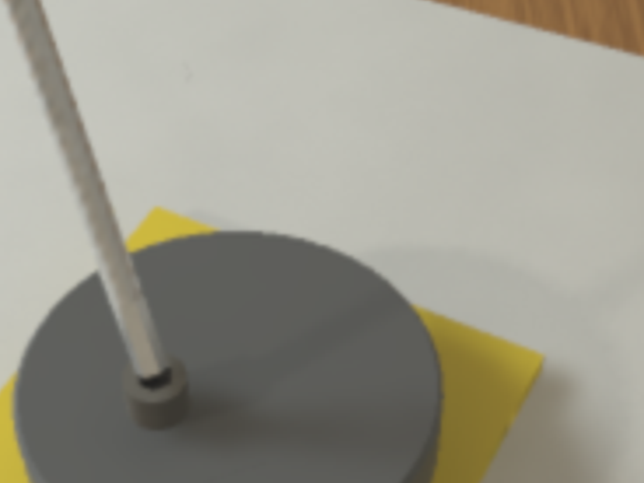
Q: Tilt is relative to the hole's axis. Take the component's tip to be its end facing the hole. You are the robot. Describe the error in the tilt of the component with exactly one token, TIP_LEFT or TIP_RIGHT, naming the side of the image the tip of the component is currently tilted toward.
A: TIP_RIGHT
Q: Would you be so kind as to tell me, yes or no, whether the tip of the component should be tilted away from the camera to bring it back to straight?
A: Yes
